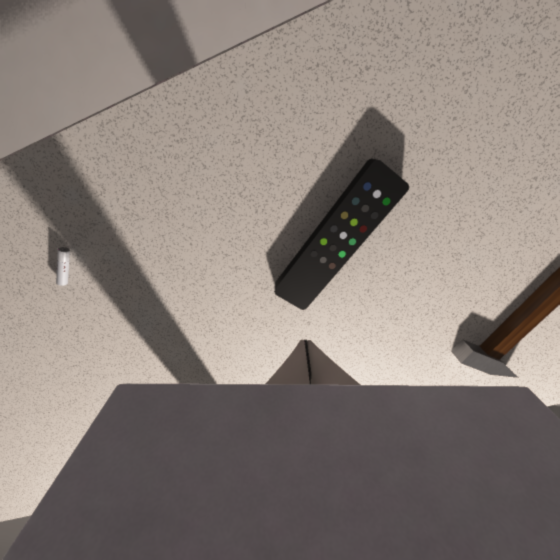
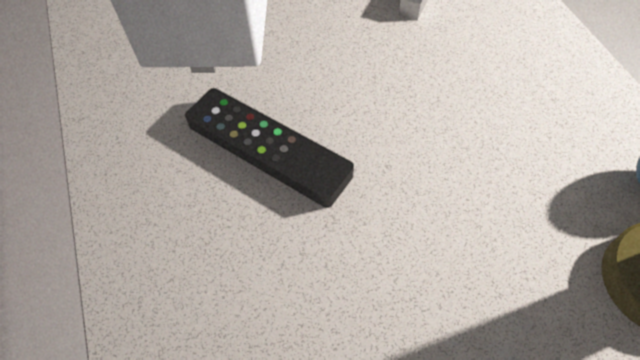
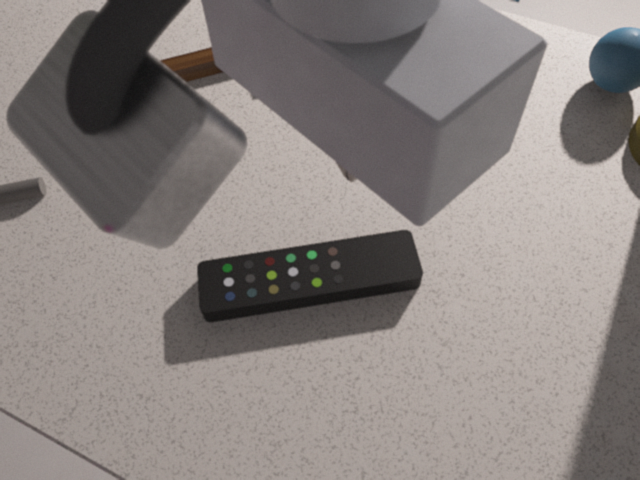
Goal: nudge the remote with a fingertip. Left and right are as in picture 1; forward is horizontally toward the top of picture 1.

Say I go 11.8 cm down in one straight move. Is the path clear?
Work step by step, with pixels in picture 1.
Path of the gripper's tip: [305, 343] to [294, 256]
Height above the table: 16.8 cm to 4.9 cm
Nothing is in the way.
Answer: Yes
